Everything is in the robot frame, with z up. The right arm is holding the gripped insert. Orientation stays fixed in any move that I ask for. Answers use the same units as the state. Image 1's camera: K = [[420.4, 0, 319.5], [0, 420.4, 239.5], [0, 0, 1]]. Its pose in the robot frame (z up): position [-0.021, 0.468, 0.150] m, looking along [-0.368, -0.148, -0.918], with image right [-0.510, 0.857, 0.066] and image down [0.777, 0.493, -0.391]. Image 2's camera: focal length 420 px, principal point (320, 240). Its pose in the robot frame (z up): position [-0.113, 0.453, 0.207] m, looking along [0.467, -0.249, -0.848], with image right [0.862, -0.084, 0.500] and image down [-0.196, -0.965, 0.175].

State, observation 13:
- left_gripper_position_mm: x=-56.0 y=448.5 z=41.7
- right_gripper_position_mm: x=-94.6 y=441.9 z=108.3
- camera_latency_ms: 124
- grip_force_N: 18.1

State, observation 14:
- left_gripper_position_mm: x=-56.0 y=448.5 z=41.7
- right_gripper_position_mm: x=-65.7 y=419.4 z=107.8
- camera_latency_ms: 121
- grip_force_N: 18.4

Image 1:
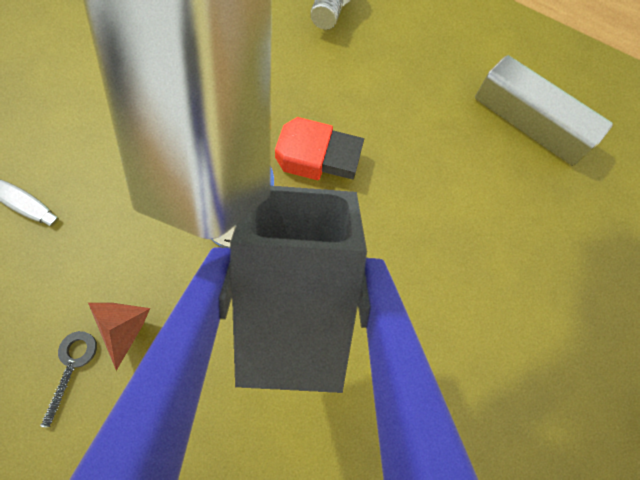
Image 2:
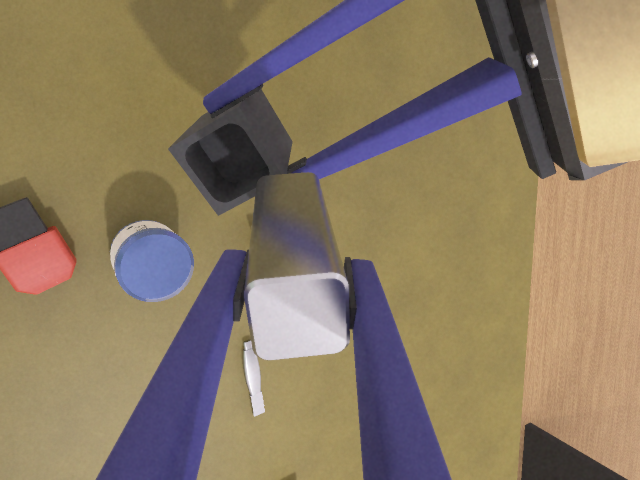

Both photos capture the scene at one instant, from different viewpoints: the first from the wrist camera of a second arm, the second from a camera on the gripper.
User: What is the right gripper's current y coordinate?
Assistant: 419.4 mm
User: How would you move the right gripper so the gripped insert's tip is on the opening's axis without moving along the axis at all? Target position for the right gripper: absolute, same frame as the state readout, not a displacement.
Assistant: x=-86.4 y=431.8 z=99.1
